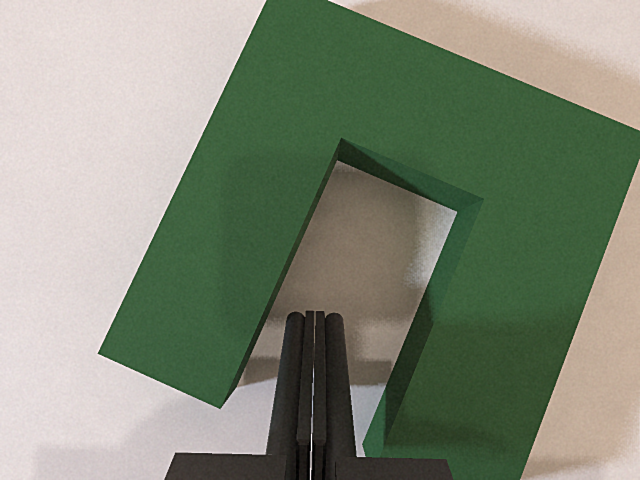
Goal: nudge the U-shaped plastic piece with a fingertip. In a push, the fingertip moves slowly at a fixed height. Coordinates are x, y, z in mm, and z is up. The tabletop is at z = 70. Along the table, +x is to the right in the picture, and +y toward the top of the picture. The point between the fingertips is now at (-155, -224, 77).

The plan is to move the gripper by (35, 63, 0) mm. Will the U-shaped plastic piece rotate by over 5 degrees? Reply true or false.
false
